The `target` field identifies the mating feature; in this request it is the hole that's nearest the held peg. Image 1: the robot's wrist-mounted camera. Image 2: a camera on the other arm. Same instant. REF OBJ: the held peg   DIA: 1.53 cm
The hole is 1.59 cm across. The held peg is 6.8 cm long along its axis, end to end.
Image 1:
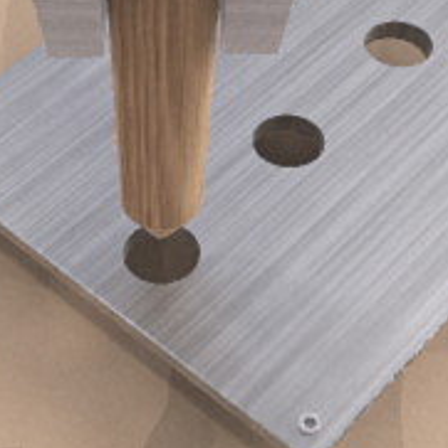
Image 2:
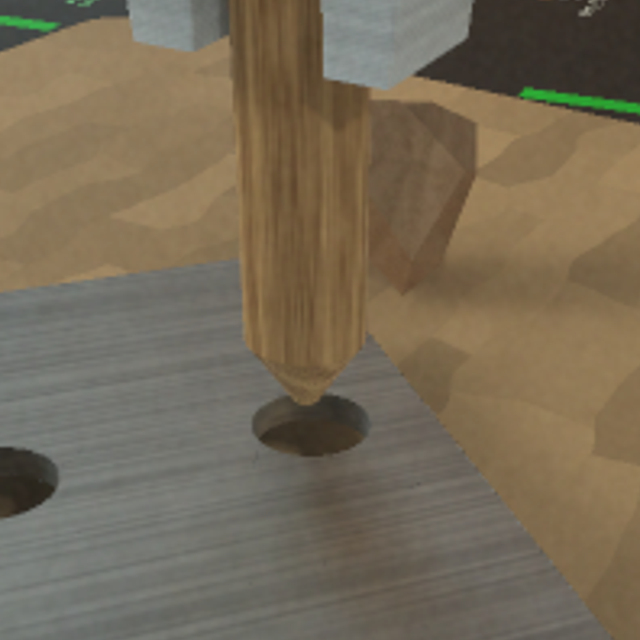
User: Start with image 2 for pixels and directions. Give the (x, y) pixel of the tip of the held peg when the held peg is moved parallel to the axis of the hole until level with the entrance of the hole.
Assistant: [306, 428]

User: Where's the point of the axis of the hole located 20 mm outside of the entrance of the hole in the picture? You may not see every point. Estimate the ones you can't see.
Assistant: [309, 286]

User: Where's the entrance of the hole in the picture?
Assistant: [311, 423]

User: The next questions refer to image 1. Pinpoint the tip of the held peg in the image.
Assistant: [161, 231]

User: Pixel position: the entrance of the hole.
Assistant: [161, 252]

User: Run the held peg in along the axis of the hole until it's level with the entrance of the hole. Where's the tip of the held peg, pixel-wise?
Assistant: [161, 247]

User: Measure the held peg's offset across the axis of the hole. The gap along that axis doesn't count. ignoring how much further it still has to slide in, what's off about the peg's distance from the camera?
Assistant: it's too far

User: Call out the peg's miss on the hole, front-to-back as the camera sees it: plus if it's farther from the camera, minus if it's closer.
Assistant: +1.3 mm

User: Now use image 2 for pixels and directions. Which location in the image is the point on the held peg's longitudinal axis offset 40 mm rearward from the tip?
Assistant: [301, 89]

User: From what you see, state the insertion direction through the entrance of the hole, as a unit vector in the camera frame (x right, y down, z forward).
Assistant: [-0.03, 0.79, 0.62]

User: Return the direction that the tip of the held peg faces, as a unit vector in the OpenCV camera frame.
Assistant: [-0.03, 0.79, 0.62]

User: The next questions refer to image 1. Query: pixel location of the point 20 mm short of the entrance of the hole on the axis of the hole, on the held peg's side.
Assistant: [161, 177]

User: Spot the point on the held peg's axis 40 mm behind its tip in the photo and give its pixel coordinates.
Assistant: [162, 39]

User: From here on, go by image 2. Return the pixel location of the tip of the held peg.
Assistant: [306, 398]

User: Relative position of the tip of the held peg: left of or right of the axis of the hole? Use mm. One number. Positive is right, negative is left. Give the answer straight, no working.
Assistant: -0.6
